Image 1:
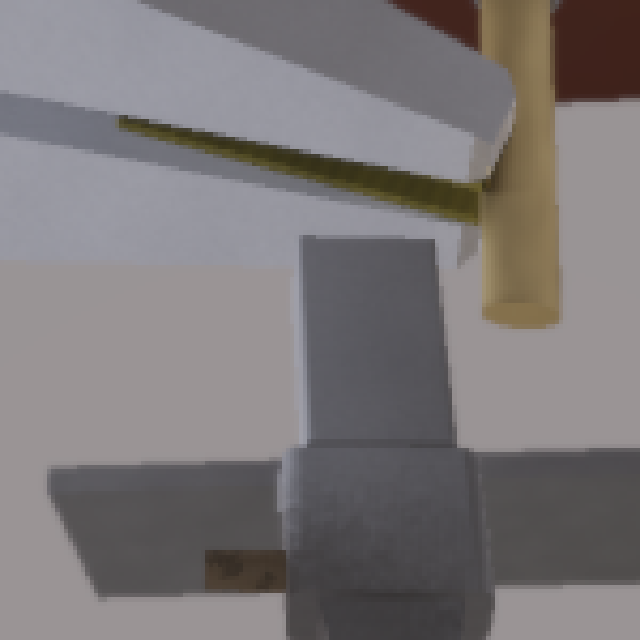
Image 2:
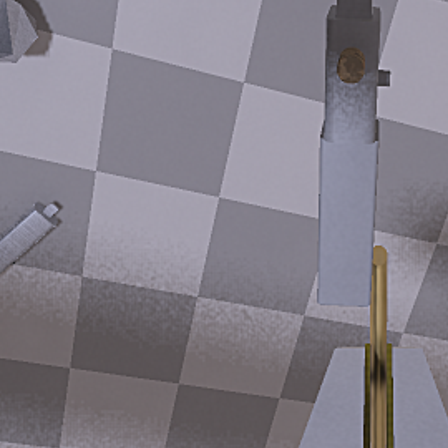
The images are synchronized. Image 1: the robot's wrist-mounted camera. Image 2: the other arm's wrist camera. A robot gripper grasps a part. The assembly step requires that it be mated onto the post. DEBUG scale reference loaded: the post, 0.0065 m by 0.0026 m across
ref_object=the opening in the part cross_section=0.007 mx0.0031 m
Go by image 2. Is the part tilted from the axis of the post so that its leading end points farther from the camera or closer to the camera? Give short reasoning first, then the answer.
Leading end at [344, 289]
30 mm back along its center line: [353, 55]
If it were straight, that would be at [338, 60]
The difference has a component of 6.1 px farther from the camera
At about 2.29 px/mm, that's 6.1 / 2.29 = 2.7 mm
Its rear end leans asin(2.7 / 30) = 5° that way, so its leading end points closer to the camera
Answer: closer
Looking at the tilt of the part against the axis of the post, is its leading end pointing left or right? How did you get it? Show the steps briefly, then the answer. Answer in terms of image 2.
Leading end at [344, 289]
30 mm back along its center line: [353, 55]
If it were straight, that would be at [338, 60]
The difference has a component of 14.0 px right
At about 8.71 px/mm, that's 14.0 / 8.71 = 1.6 mm
Its rear end leans asin(1.6 / 30) = 3° that way, so its leading end points left
Answer: left
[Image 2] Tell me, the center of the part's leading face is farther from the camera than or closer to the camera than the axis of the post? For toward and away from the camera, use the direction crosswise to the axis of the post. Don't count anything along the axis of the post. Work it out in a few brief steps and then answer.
Image 2: leading end at [344, 289], post at [378, 255]
Image 1: leading end at [362, 269], post at [521, 315]
Let g be the gap along the axis, d the offset away from image 2's camera, and s the offset to the right in image 2
s ≈ -4.8 mm
In image 2 it looks -4.5 mm out along the axis: 0.89 g + 0.47 d + 0.01 s = -4.5
In image 1 it looks -12.2 mm across the axis (right is positive): 0.99 d - 0.13 s = -12.2
Solving: g = 1.8 mm, d = -13.0 mm
Answer: closer
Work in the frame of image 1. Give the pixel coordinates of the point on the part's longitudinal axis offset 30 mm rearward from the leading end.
[386, 565]
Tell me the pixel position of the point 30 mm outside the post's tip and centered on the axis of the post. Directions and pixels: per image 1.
[526, 590]
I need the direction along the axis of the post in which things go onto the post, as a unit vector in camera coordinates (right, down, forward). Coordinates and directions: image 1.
[0.03, -0.81, 0.59]
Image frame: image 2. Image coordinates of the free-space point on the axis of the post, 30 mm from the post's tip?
[378, 46]
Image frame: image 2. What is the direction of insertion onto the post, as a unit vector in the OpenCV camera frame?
[0.00, 0.84, 0.55]
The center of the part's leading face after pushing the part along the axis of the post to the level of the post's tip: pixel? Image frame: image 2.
[345, 300]
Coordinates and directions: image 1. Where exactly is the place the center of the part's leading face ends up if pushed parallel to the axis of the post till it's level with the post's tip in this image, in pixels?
[363, 255]
